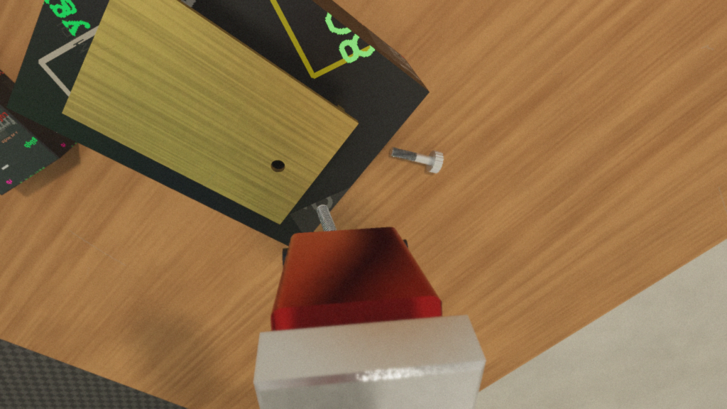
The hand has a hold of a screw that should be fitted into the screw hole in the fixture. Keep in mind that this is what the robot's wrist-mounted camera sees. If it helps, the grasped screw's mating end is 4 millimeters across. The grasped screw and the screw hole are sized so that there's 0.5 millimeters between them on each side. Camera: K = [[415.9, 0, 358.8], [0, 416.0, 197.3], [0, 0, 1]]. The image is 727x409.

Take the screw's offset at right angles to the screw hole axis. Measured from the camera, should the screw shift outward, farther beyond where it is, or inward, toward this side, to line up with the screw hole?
Inward
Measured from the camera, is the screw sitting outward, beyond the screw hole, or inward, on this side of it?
Outward
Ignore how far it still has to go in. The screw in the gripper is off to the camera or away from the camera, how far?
Away from the camera, 5.0 mm.
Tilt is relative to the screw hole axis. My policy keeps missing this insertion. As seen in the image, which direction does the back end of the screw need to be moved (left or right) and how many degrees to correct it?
Left, 11 degrees
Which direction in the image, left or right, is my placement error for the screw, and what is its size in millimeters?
Right, 15.7 mm
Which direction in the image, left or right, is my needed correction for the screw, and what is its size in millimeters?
Left, 15.7 mm
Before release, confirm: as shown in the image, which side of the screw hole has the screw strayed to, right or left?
Right
